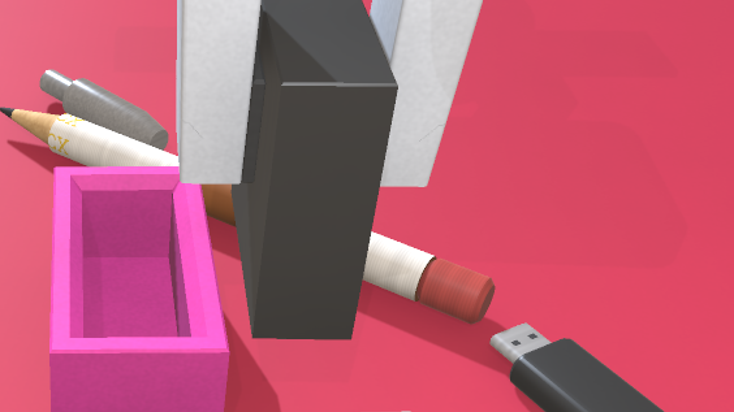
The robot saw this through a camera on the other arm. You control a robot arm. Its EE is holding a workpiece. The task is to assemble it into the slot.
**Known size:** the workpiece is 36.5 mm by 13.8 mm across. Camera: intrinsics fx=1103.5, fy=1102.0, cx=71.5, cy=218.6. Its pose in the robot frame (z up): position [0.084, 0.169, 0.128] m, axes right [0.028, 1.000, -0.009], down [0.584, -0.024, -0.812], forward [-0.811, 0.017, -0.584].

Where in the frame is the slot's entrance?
(132, 247)
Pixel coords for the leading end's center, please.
(285, 260)
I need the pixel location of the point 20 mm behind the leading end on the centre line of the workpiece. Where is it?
(300, 150)
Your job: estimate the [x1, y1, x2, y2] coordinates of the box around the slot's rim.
[81, 180, 192, 328]
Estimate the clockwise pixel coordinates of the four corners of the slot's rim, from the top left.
(81, 180), (172, 180), (192, 327), (83, 328)
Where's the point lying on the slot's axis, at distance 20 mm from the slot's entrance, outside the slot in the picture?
(135, 140)
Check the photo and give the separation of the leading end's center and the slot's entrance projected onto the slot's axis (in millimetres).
1.2
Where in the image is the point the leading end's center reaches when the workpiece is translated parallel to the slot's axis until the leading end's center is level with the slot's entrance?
(284, 266)
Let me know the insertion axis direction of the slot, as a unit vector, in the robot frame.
[0.00, 0.00, -1.00]
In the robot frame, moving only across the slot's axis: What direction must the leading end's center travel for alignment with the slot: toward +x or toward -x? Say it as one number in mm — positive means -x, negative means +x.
5.8
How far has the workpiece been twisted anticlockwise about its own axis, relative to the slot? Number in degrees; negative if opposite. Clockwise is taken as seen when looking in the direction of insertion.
-2
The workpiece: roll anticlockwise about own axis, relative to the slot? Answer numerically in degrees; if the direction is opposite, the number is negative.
-2
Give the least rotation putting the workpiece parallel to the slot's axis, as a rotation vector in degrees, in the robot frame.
[0, 0, 0]
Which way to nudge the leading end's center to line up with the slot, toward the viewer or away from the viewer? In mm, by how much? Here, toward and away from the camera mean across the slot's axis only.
1.7 mm away
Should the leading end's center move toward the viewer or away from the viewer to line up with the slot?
Away
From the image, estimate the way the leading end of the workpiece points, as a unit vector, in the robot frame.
[0.00, 0.00, -1.00]
